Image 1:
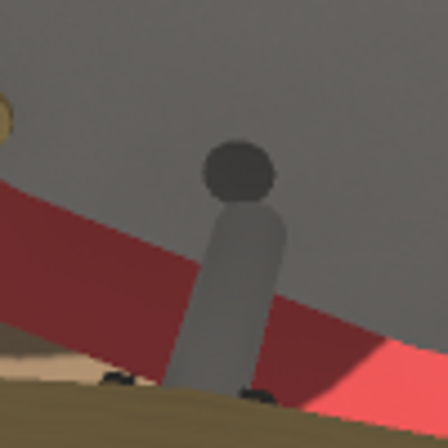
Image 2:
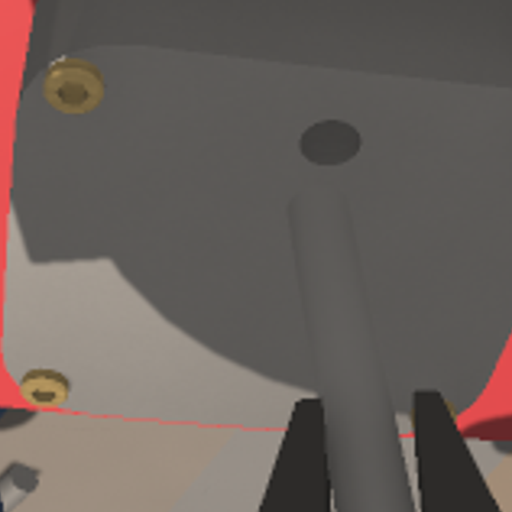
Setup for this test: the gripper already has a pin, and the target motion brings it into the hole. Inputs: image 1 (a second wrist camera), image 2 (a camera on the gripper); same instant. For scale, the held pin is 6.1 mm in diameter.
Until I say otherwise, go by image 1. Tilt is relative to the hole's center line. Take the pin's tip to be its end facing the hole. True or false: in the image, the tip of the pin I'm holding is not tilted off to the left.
True
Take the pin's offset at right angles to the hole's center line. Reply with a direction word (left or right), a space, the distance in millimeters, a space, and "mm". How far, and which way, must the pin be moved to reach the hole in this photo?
left 2 mm
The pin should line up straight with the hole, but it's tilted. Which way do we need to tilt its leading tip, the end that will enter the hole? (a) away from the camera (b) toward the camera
a
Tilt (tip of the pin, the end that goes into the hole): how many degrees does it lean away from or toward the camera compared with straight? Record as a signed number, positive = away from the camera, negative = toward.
-2°
